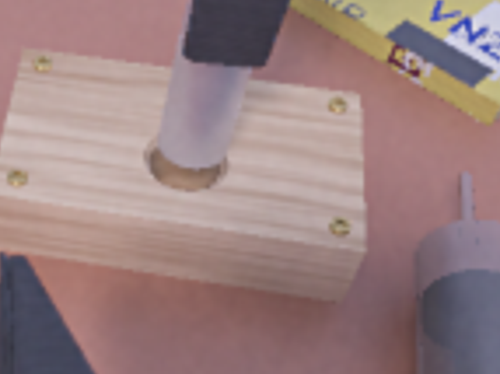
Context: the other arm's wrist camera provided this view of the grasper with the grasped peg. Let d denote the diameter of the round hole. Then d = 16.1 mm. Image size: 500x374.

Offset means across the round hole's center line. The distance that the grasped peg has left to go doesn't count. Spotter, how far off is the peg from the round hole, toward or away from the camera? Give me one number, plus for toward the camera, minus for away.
-1.7 mm
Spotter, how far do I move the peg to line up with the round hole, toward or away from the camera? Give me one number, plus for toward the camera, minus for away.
+1.7 mm
